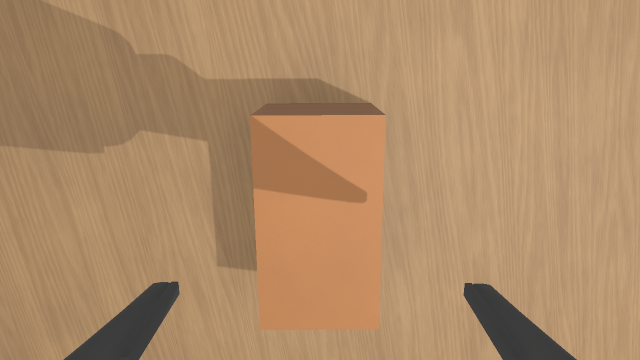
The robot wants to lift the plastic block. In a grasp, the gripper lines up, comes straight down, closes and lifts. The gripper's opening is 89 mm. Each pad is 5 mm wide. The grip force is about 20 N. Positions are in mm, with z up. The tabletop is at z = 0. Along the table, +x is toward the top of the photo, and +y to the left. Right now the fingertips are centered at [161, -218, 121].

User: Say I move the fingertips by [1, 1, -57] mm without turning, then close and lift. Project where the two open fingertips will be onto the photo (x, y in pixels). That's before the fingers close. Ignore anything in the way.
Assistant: [218, 220] and [421, 221]

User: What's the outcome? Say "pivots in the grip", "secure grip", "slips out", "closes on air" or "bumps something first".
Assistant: closes on air

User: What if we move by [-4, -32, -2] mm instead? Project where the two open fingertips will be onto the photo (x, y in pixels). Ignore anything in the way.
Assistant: [282, 296] and [560, 298]

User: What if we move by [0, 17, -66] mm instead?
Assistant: [188, 216] and [381, 216]

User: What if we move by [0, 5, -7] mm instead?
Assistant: [170, 276] and [440, 277]
